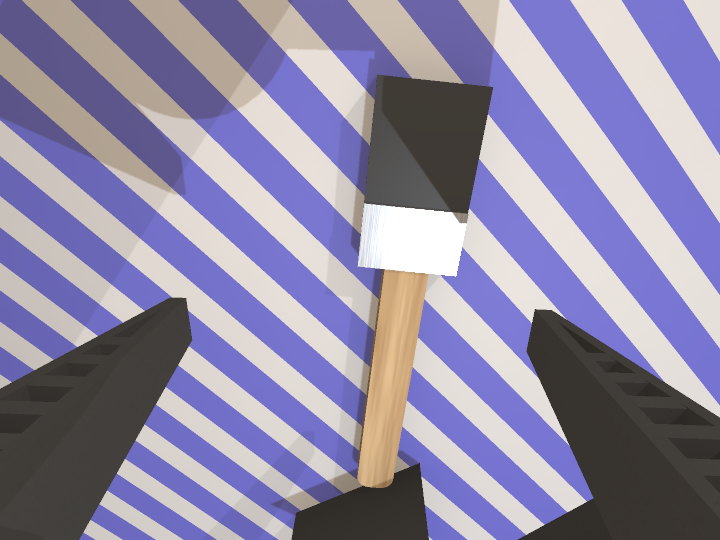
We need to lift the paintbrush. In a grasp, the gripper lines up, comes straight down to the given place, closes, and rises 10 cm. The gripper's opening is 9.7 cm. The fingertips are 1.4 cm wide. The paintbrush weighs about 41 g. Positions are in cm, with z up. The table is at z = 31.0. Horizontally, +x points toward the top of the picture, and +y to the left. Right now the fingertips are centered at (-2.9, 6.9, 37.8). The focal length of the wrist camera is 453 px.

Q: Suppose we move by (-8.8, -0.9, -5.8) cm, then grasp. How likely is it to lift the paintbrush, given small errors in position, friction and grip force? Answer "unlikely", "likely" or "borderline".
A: borderline
